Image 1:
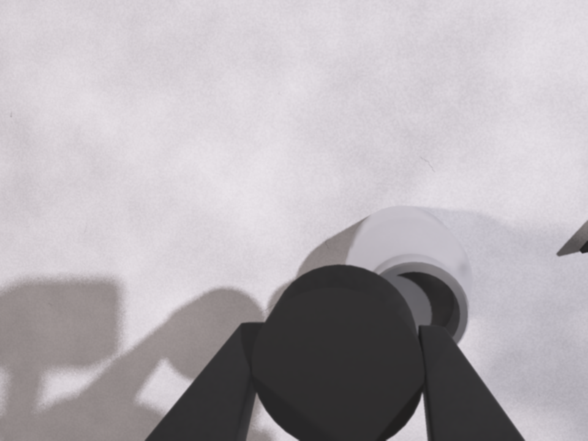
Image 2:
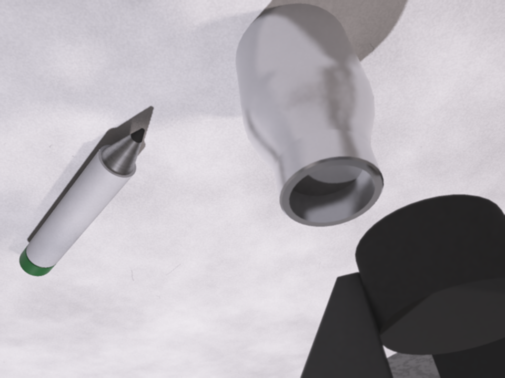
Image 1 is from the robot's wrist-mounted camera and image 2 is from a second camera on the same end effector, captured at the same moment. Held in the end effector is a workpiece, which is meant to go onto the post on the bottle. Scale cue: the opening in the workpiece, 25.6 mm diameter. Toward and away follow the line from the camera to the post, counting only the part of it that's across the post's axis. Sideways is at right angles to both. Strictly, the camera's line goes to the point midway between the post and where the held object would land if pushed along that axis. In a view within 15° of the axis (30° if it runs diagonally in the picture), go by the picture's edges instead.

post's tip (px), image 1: (414, 314)
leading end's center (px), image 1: (341, 334)
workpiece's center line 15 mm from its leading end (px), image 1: (336, 365)
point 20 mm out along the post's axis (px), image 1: (422, 347)
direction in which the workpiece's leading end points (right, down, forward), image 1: [0.17, -0.14, 0.98]
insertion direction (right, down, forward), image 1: [0.17, -0.14, 0.98]
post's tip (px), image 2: (331, 196)
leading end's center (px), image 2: (427, 241)
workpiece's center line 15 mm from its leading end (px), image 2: (456, 308)
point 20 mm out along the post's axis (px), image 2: (352, 268)
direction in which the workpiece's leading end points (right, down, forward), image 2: [-0.09, -0.73, 0.67]
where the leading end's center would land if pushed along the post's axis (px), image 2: (400, 180)
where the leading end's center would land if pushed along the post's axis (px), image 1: (346, 308)
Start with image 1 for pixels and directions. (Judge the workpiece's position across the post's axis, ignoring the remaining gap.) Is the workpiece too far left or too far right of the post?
left
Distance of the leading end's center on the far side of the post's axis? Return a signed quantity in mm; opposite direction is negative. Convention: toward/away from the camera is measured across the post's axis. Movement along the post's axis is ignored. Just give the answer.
-1
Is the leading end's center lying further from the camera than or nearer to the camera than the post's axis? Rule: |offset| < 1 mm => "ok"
nearer
